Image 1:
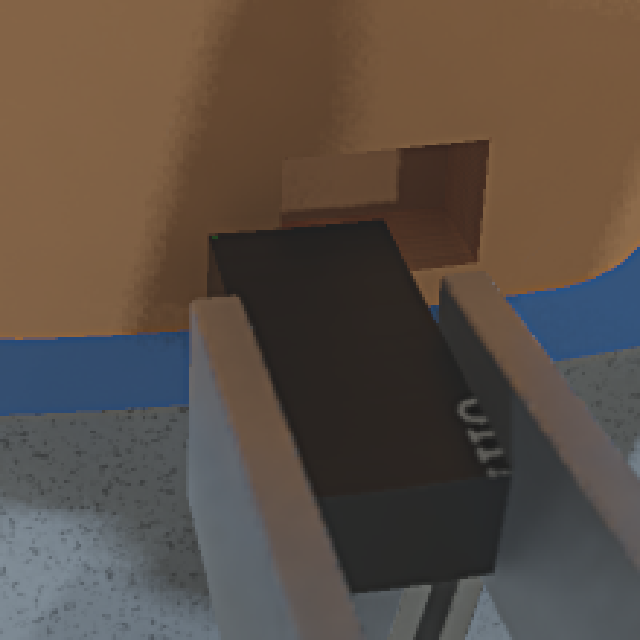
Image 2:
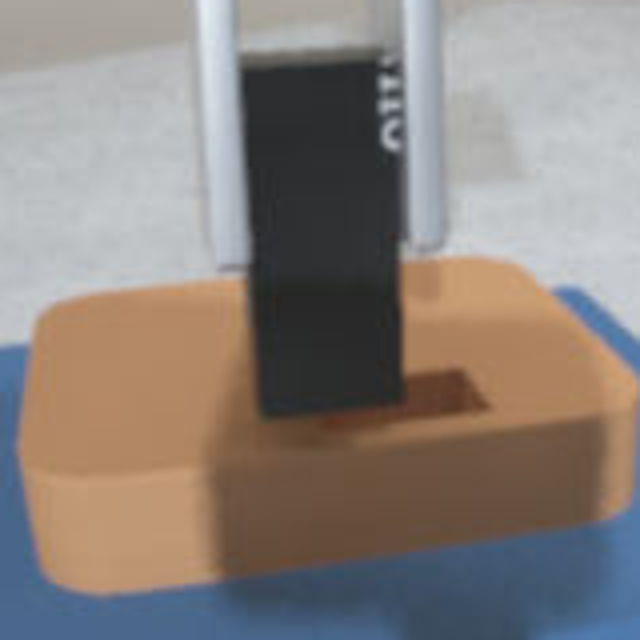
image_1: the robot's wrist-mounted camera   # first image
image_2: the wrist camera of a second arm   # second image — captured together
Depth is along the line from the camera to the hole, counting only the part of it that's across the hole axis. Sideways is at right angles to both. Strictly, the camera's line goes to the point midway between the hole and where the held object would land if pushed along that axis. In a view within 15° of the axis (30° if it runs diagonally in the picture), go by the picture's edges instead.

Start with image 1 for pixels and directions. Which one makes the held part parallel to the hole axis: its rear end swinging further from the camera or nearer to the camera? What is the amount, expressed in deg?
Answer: 0 degrees
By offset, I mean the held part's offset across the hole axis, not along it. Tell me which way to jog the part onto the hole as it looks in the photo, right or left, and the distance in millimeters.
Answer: Right, 11 millimeters
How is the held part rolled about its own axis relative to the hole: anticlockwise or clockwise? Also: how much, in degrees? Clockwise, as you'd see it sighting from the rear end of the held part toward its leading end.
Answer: 0 degrees
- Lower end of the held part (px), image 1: (294, 273)
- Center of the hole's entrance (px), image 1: (384, 213)
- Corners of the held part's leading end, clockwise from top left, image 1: (208, 233), (383, 218), (375, 309), (205, 324)
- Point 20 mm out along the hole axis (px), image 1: (435, 312)
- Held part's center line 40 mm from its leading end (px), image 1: (384, 515)
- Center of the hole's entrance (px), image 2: (397, 398)
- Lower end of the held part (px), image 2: (326, 395)
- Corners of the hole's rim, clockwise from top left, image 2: (305, 385), (462, 367), (494, 411), (324, 432)
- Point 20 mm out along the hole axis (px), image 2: (393, 255)
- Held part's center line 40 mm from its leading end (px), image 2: (312, 84)
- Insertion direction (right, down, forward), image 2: [-0.01, 0.92, 0.38]
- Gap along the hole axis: 3 mm
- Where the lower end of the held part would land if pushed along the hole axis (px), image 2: (327, 420)
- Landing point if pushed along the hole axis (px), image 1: (287, 256)
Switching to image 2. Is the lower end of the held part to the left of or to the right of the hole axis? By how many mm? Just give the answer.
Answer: Left, 9 mm
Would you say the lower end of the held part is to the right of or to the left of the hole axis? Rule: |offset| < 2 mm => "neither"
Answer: Left
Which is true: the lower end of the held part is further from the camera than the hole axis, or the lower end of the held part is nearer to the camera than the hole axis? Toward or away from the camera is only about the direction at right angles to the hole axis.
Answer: Nearer
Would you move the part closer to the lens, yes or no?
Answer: No
